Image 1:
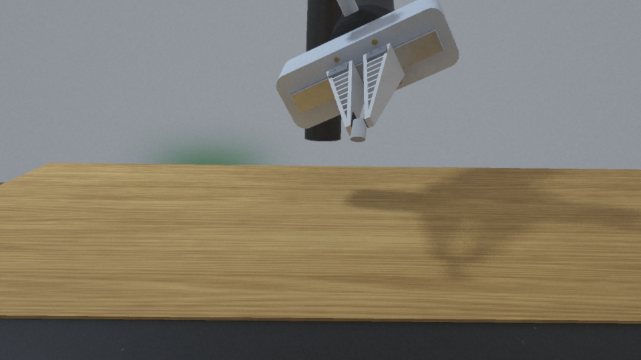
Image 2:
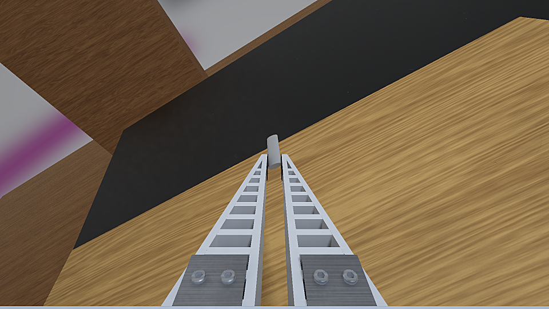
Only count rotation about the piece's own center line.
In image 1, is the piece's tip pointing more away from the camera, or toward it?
Toward

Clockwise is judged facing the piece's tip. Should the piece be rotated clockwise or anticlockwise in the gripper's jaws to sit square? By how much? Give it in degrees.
26° anticlockwise

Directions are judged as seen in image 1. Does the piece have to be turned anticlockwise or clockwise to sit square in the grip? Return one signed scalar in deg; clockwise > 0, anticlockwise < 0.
-26
